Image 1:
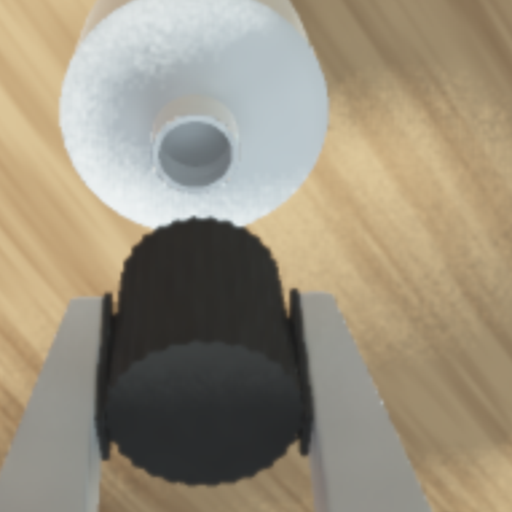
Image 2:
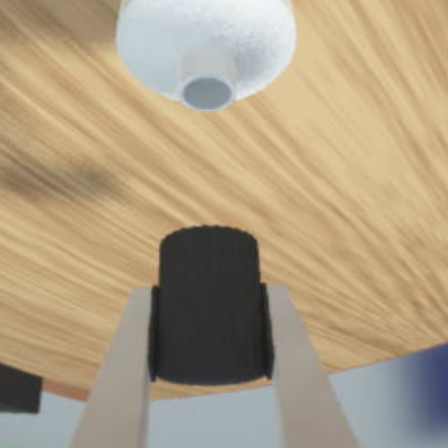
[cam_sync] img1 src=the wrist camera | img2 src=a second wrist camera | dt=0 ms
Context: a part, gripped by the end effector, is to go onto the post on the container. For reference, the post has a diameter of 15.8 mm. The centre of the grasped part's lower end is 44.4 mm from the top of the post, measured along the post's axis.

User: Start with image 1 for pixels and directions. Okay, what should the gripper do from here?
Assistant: It's lined up and straight, so push it straight on.
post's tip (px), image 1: (195, 155)
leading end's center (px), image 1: (200, 284)
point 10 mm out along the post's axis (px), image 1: (196, 178)
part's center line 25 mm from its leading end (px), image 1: (203, 395)
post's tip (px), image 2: (207, 94)
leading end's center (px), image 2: (208, 246)
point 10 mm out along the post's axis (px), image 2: (207, 123)
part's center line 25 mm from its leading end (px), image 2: (210, 356)
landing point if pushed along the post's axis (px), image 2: (206, 93)
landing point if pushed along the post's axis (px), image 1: (196, 155)
